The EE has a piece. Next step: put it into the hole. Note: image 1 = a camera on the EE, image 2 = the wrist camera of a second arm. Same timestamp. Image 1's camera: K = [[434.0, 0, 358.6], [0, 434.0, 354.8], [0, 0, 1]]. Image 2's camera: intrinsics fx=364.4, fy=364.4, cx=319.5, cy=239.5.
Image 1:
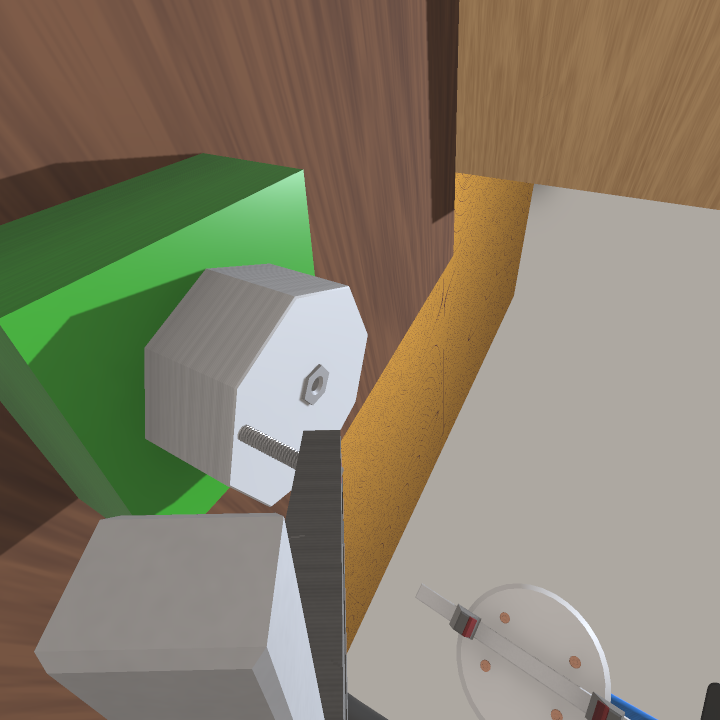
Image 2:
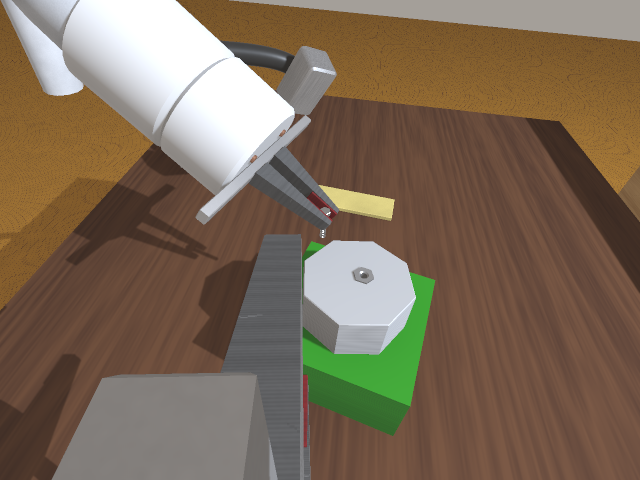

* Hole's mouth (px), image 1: (317, 385)
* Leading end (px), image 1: (242, 432)
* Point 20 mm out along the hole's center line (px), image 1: (373, 408)
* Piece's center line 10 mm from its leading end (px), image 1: (278, 450)
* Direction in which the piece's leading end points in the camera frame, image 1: [-0.88, -0.37, 0.30]
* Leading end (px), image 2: (322, 236)
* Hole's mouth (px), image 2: (363, 274)
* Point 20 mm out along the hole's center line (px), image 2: (368, 252)
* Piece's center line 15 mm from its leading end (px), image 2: (324, 221)
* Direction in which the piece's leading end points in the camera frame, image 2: [-0.06, 0.63, 0.78]
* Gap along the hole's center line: 5.0 mm
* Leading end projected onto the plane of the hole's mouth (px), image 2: (321, 241)
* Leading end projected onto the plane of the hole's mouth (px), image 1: (226, 423)

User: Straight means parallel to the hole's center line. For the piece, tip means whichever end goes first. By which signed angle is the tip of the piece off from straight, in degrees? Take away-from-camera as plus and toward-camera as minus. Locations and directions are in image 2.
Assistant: +7°

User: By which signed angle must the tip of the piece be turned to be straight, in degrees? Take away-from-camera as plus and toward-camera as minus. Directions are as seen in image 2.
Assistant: -7°

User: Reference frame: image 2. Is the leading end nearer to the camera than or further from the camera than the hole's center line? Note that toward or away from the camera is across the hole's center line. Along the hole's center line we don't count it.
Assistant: Further

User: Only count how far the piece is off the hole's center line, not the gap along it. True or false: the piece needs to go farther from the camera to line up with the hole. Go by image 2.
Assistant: False

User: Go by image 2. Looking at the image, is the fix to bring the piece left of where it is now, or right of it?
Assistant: The fix is to bring it right.

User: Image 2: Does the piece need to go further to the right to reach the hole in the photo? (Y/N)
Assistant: Y
